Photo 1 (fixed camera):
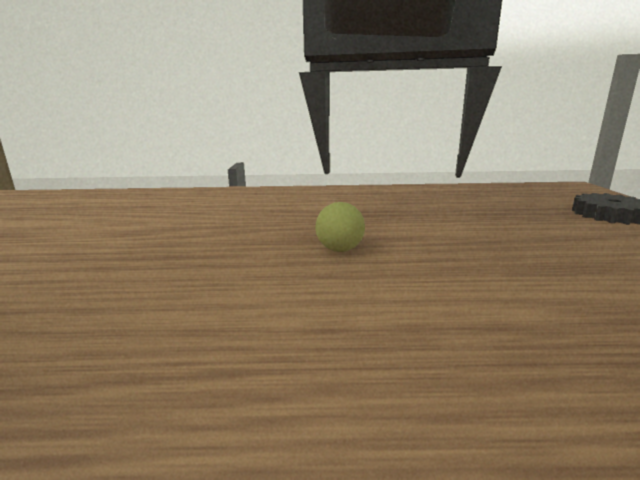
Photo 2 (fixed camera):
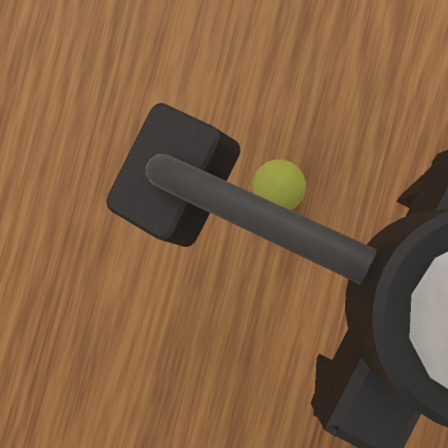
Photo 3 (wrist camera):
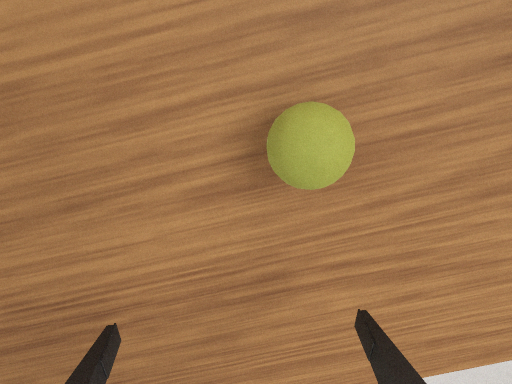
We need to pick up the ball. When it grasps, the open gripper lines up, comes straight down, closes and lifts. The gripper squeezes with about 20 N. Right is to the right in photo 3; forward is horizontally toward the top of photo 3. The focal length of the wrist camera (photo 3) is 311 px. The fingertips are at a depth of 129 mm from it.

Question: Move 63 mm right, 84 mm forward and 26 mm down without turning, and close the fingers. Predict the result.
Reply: A finger catches its edge, and pushes it aside.

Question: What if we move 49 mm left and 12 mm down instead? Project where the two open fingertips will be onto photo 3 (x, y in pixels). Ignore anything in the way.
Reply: [9, 314] and [239, 302]

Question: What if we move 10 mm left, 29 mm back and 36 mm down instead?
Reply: [131, 311] and [307, 301]

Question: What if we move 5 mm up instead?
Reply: [114, 343] and [360, 328]

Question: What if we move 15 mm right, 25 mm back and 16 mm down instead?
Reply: [171, 336] and [366, 324]

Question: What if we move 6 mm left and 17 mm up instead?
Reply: [86, 375] and [357, 357]

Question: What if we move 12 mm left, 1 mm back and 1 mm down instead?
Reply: [90, 333] and [328, 318]
